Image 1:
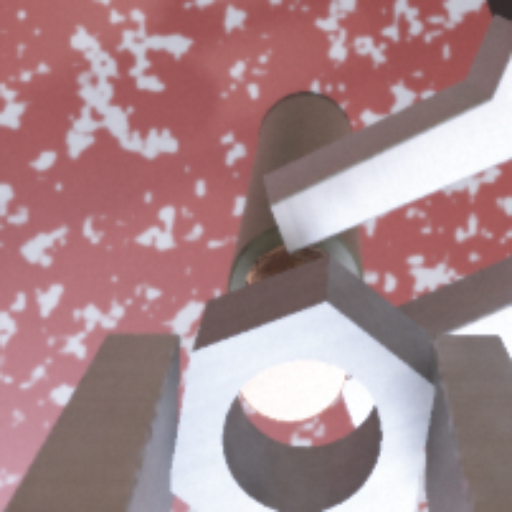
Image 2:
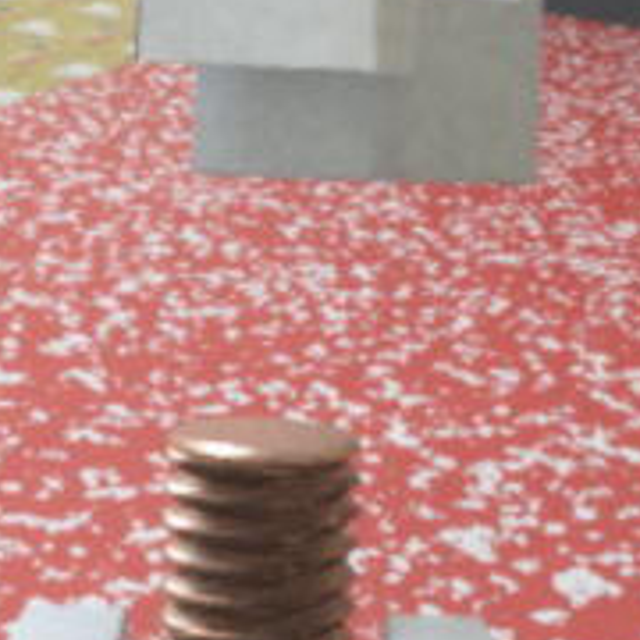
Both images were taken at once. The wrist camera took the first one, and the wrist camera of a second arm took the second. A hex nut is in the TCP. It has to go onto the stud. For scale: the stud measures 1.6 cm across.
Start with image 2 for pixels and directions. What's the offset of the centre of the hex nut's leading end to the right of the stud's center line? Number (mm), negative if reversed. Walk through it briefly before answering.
Leading end at (361, 180), stud at (265, 432)
Gap along the axis ≈ 20.5 mm
Pushed straight on, it lands at (348, 446)
Its miss has a component of 83.3 px to the right
Scale that way ≈ 12.72 px/mm
Offset = 83.3 / 12.72 = 6.5 mm
So: 6.5
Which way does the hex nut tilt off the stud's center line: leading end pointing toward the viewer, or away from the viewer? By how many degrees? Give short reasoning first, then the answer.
If it were straight, the hex nut would be seen about 88° from end-on
It's seen about 90° from end-on
Its rear end leans 90 - 88 = 2° away from the viewer, so its leading end points toward the viewer
So: 2° toward
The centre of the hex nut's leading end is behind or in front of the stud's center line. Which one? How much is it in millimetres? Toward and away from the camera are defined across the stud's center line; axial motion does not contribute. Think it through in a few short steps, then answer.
Image 2: leading end at (361, 180), stud at (265, 432)
Image 1: leading end at (308, 377), stud at (291, 366)
Let g be the gap along the axis, d the offset away from image 2's camera, and s the offset to the right in image 2
s ≈ 6.5 mm
In image 2 it looks 19.4 mm out along the axis: 0.99 g + 0.17 d = 19.4
In image 1 it looks 2.0 mm across the axis (right is positive): -0.92 d - 0.39 s = 2.0
Solving: g = 20.4 mm, d = -4.9 mm
So: 4.9 mm in front
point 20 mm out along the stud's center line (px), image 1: (286, 441)
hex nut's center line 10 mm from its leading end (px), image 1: (304, 420)
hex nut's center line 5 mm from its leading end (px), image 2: (363, 116)
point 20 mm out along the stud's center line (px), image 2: (278, 182)
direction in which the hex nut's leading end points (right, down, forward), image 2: [-0.03, 1.00, -0.09]
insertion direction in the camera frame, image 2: [-0.05, 1.00, -0.06]
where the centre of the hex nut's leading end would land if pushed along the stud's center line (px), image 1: (310, 308)
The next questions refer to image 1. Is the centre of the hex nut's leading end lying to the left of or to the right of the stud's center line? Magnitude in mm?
2.1 mm right
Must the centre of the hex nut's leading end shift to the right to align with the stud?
no
